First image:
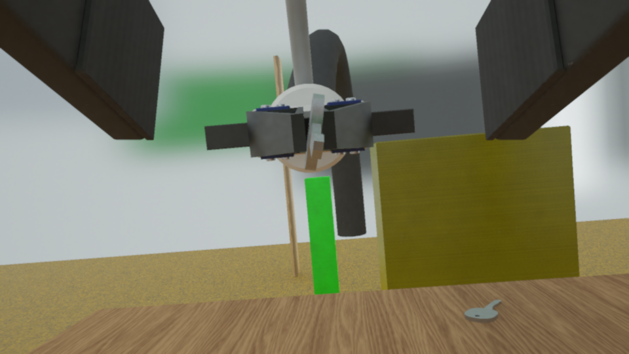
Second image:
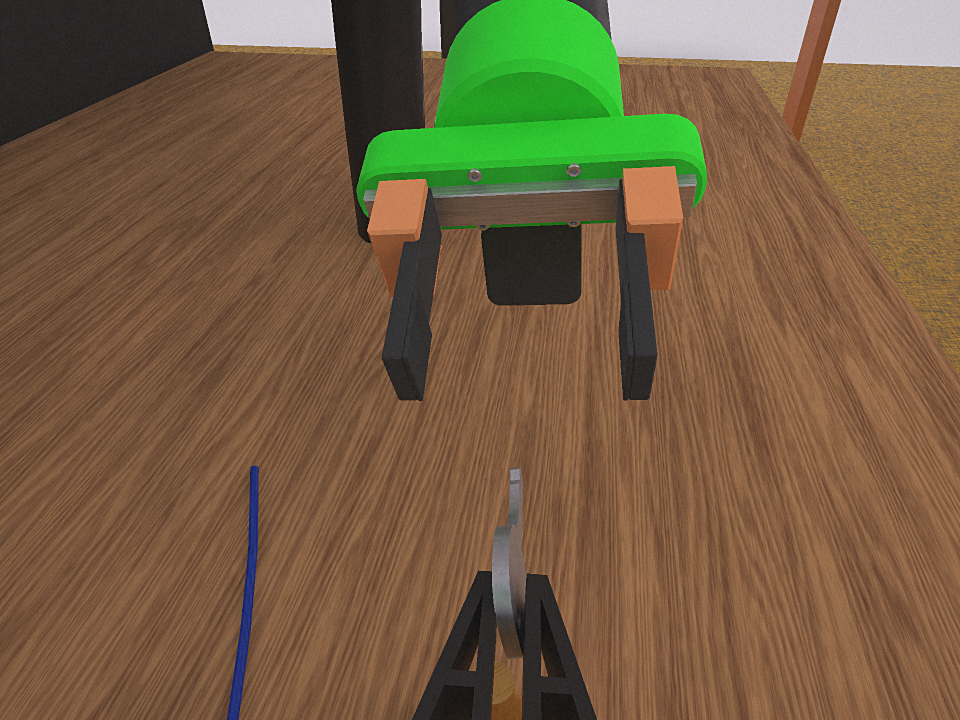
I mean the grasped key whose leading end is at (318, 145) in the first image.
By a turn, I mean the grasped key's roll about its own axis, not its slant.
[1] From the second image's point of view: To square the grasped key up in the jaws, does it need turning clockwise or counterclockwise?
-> Clockwise
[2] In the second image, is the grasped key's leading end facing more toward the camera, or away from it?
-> Away
